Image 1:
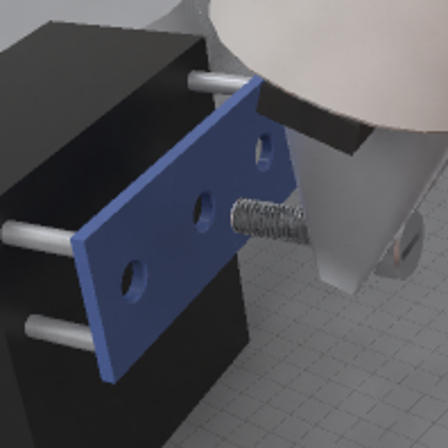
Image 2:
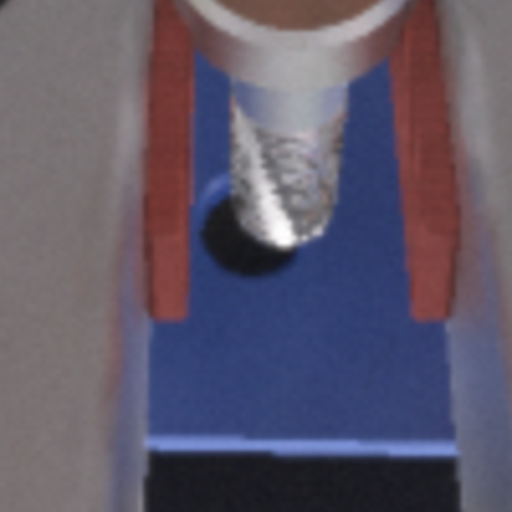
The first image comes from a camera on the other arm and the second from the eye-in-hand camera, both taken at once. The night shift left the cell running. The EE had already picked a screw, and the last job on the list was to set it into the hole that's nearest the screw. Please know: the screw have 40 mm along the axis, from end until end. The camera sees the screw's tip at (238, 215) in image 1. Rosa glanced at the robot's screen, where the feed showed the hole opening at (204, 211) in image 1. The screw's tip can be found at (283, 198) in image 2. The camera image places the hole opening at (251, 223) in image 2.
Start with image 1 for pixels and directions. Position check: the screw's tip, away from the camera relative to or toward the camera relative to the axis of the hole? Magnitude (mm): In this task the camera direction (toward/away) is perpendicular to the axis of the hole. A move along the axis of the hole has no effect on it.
3 mm toward

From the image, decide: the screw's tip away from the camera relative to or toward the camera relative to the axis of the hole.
Toward

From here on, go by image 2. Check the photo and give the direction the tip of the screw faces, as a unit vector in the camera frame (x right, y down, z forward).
[0.00, 0.55, 0.83]

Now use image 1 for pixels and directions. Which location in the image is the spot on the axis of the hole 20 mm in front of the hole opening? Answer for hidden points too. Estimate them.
(284, 224)

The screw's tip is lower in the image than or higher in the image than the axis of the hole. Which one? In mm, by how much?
0 mm

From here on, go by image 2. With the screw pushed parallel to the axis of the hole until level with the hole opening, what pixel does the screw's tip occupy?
(281, 248)

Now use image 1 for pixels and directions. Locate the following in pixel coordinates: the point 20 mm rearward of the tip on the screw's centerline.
(322, 229)

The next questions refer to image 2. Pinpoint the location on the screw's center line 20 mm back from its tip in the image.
(289, 81)

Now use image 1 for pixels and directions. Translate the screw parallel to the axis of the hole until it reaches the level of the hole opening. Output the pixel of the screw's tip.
(198, 208)

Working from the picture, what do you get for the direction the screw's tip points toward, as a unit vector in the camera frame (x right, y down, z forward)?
[-0.88, -0.15, 0.44]

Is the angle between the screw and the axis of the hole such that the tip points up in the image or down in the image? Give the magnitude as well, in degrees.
0°

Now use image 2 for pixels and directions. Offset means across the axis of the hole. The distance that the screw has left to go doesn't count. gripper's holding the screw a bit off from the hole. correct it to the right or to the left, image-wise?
to the left

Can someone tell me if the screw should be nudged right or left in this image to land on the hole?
It should be nudged left.
